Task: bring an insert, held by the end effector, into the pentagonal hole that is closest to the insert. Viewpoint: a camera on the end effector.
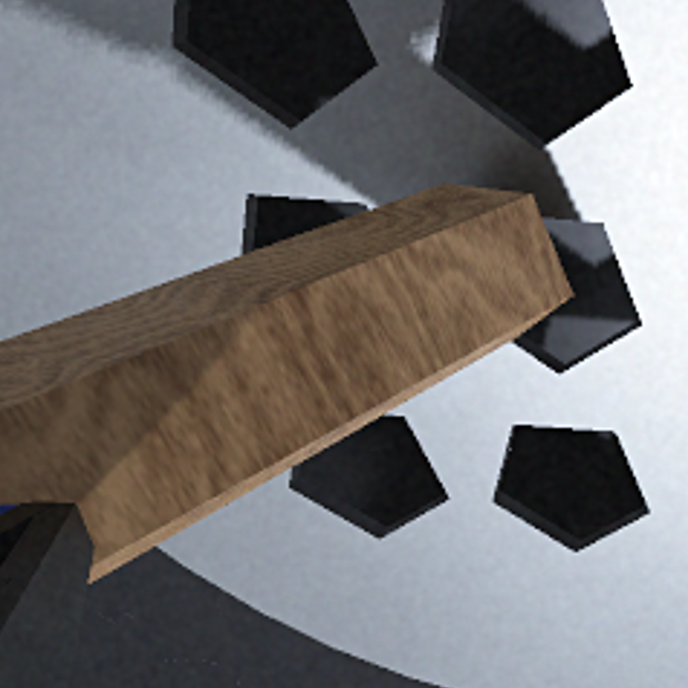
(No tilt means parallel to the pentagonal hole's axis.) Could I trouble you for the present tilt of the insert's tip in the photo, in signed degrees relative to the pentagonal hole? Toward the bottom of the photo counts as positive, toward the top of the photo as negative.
+3°
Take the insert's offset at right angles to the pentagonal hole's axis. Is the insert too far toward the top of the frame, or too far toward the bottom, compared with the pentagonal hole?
Too far toward the top
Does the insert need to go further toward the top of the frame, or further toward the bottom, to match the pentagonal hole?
Further toward the bottom
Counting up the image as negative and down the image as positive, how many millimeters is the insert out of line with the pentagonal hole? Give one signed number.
-8.5 mm
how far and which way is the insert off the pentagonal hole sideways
3.0 mm left
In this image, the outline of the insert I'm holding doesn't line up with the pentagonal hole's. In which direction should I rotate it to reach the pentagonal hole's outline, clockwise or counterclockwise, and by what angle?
Clockwise, 5°.
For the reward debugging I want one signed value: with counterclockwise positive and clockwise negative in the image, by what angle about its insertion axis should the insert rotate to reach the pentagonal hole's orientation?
-5°
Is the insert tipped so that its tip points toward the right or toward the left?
Its tip points toward the right.
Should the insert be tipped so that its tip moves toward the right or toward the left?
Its tip should move toward the left.
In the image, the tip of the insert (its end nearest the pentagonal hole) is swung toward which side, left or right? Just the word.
right
